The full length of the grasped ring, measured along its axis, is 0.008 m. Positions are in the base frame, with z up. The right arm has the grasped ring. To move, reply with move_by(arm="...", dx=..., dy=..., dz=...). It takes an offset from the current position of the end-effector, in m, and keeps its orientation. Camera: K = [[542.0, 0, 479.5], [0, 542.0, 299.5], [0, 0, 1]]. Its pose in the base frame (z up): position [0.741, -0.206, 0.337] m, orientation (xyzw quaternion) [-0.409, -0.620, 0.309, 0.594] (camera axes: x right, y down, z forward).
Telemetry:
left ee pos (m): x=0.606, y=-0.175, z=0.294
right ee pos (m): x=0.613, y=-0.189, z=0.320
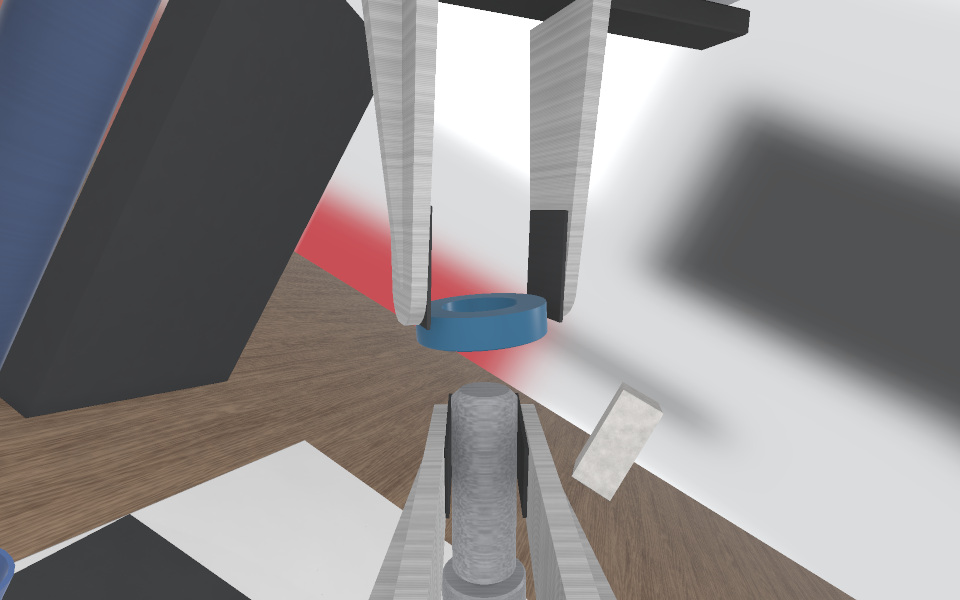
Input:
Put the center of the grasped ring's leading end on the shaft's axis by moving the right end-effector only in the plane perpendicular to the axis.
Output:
move_by(arm="right", dx=0.003, dy=0.000, dz=0.000)
